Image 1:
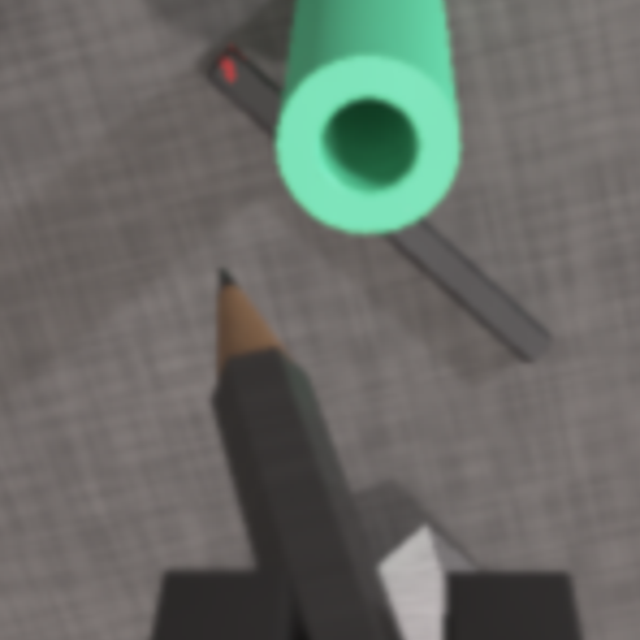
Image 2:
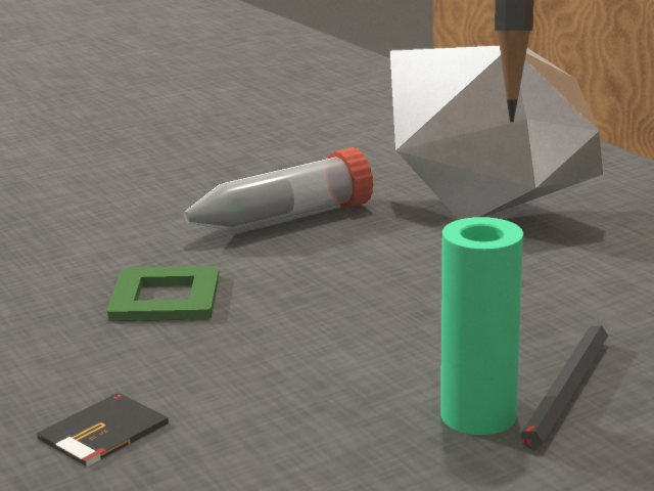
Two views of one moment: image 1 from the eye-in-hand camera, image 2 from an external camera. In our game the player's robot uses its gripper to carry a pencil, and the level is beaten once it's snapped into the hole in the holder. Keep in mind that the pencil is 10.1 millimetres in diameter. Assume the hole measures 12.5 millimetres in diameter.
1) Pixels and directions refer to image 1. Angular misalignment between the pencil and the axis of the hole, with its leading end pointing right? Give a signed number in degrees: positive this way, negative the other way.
-13

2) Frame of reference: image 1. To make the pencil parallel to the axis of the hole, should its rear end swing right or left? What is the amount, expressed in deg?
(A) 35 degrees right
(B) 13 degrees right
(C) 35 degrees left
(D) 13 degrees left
D

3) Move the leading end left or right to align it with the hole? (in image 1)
right

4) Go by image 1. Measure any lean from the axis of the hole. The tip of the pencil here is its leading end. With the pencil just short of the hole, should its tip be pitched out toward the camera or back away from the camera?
Back away from the camera

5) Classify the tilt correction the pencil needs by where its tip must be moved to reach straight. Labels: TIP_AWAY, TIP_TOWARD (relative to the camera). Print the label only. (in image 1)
TIP_AWAY

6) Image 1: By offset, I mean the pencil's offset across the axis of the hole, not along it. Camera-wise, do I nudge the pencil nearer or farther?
nearer

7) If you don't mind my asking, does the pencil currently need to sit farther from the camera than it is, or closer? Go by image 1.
closer
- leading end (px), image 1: (222, 271)
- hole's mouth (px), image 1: (368, 146)
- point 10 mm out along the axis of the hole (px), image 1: (368, 174)
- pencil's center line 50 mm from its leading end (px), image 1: (309, 543)
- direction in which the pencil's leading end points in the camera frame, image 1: [-0.20, -0.59, 0.78]
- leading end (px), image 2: (511, 121)
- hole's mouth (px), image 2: (482, 232)
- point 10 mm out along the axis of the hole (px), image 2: (483, 200)
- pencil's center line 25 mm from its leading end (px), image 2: (513, 27)
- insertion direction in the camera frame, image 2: [0.03, 0.92, 0.40]
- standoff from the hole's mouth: 38.4 mm
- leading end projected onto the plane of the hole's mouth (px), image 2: (507, 253)
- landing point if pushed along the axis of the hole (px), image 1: (244, 152)

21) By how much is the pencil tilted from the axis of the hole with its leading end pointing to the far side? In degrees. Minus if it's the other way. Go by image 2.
-14

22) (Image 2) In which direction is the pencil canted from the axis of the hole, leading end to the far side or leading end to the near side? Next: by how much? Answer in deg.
near side, 14 degrees
